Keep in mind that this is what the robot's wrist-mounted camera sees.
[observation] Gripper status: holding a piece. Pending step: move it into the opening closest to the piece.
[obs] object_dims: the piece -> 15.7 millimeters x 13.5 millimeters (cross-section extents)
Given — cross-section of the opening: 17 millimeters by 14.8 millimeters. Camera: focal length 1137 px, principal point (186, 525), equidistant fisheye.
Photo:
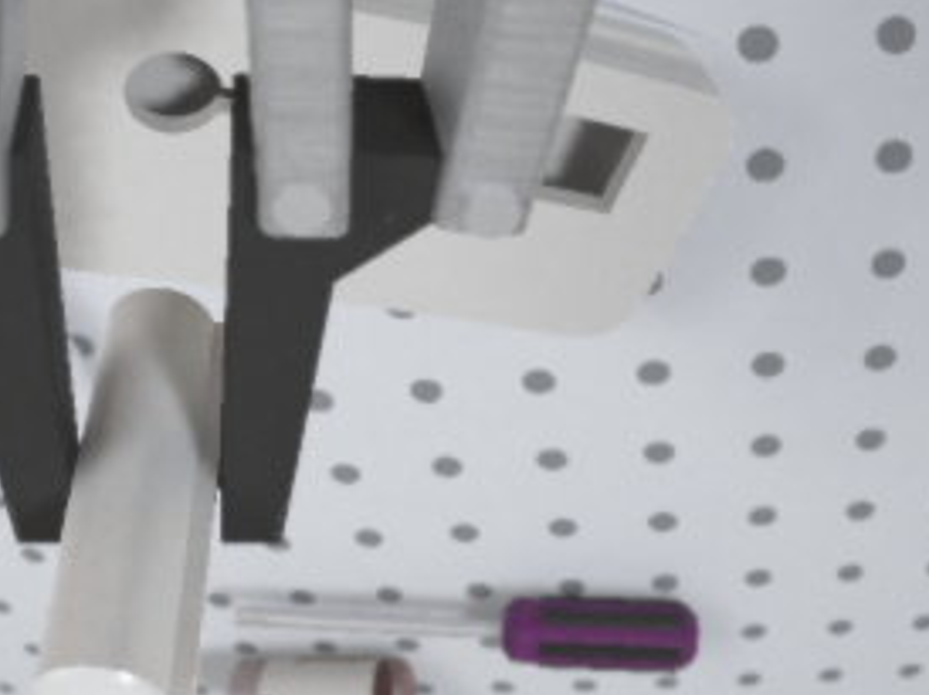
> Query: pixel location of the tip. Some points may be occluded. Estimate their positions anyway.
(161, 324)
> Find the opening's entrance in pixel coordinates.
(173, 93)
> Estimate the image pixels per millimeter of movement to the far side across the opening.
5.5
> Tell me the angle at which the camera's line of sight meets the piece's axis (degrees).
44.3°
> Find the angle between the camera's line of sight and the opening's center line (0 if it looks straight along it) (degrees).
33.0°
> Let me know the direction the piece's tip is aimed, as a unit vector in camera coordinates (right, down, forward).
[0.10, -0.80, 0.59]
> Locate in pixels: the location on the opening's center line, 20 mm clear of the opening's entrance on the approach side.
(172, 173)
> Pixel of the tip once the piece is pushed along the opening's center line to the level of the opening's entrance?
(166, 121)
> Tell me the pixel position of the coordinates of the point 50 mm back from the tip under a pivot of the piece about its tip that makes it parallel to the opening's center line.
(155, 691)
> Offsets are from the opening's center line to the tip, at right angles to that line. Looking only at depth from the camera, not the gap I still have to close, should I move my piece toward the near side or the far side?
Toward the near side.
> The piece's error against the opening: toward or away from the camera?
Away
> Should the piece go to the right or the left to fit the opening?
It should go to the right.
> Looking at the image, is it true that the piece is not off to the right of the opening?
Yes
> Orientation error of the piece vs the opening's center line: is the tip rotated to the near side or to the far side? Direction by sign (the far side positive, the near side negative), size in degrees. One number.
0.6
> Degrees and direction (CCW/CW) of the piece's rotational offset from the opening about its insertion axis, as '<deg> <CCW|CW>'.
9.1 CCW
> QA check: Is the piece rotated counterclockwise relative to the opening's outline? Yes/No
Yes
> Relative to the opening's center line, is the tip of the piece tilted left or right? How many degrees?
Right, 5.8°
